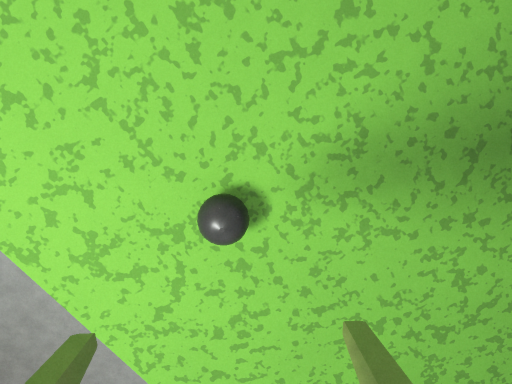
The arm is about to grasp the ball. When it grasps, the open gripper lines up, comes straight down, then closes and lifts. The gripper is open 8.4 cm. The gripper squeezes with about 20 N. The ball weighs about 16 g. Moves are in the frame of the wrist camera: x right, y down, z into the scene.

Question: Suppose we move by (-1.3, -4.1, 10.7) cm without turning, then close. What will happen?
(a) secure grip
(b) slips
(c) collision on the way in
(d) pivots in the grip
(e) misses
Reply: b

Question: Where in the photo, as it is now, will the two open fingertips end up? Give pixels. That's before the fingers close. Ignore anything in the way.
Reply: (158, 204) and (280, 200)

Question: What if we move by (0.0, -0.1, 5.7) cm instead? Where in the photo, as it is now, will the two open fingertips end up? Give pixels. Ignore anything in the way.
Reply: (152, 286) and (312, 279)

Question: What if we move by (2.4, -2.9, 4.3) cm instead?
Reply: (193, 234) and (368, 228)
